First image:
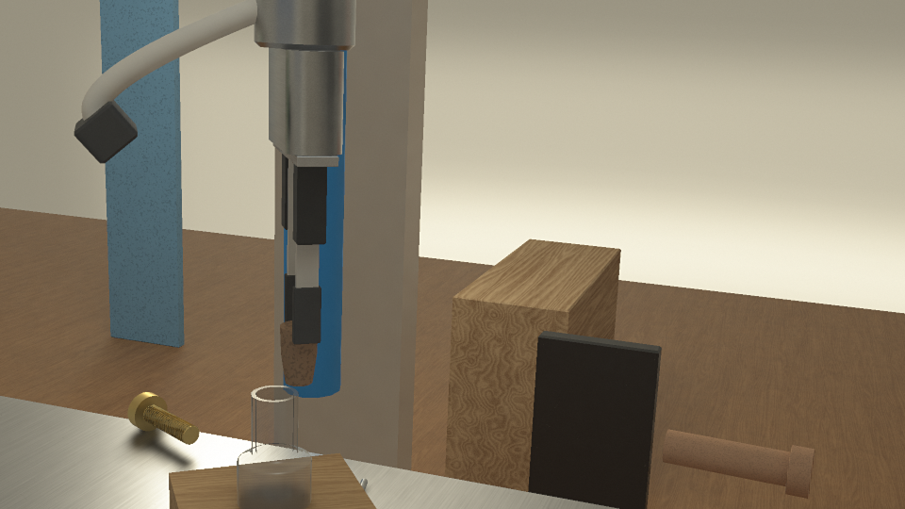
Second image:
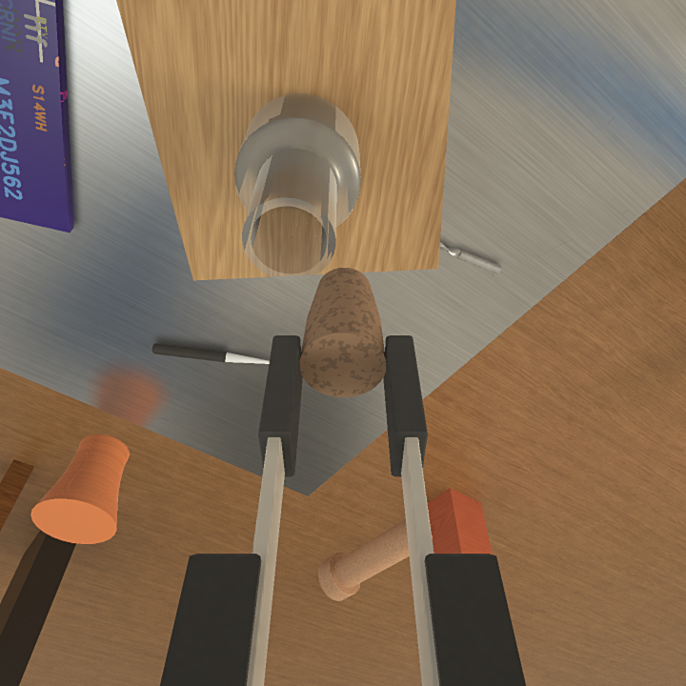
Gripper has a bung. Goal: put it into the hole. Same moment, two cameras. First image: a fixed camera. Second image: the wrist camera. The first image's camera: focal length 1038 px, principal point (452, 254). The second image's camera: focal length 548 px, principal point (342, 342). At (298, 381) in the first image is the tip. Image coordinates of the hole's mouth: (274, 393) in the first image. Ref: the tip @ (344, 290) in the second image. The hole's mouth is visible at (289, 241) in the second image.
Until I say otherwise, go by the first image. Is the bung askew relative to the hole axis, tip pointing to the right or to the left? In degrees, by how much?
0°

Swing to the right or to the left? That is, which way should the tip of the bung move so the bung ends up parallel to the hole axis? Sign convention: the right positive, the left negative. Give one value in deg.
0

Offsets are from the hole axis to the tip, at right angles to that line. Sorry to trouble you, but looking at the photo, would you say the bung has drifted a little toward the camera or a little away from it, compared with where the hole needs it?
away

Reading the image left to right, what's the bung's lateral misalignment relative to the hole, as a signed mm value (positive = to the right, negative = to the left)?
+15 mm

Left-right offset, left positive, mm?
-15 mm
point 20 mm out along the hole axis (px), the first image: (275, 362)
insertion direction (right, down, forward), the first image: [-0.04, 0.97, 0.22]
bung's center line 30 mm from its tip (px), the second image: (343, 349)
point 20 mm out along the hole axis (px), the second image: (283, 277)
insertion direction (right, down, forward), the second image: [0.00, -0.64, 0.77]
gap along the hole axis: 0 mm
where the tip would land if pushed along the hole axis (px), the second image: (344, 289)
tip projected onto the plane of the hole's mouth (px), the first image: (298, 382)

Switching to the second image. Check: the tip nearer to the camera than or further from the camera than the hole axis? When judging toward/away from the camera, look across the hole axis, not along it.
further
